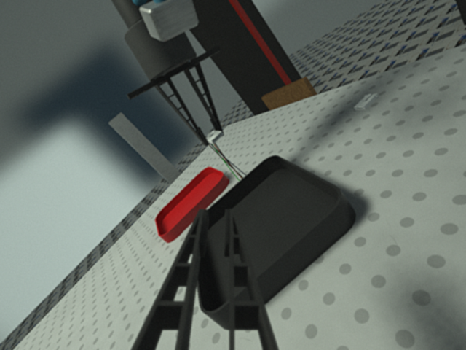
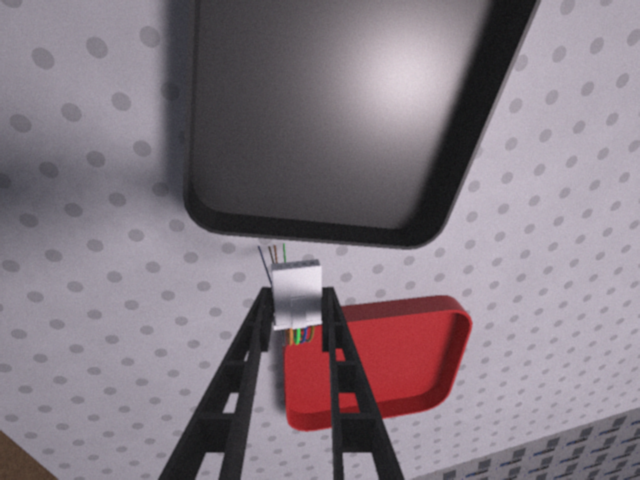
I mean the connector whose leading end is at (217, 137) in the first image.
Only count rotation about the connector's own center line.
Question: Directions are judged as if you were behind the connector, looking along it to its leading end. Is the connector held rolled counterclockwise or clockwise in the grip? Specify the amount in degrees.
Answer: 11° clockwise

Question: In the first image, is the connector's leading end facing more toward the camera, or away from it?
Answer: Toward

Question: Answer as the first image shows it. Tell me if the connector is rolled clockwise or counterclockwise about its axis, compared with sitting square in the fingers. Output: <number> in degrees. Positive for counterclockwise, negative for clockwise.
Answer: 11

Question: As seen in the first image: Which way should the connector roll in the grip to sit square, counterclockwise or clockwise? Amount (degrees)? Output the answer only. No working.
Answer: 11° clockwise

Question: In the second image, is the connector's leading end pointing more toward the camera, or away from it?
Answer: Toward

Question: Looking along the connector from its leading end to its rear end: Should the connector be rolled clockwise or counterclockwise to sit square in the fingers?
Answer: Clockwise
